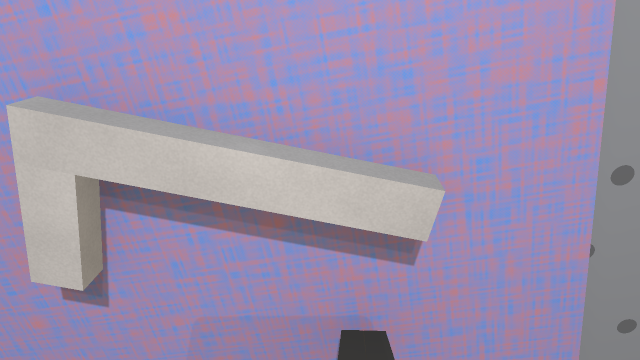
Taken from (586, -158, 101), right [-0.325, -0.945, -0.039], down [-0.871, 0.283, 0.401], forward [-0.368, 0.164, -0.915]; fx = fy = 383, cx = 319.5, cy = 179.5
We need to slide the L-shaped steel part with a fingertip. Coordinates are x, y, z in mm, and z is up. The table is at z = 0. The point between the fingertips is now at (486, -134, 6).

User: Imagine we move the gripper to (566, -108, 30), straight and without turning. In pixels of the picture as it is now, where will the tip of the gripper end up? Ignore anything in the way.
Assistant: (138, 194)

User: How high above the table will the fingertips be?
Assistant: 30 mm

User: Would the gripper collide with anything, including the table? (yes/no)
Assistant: no
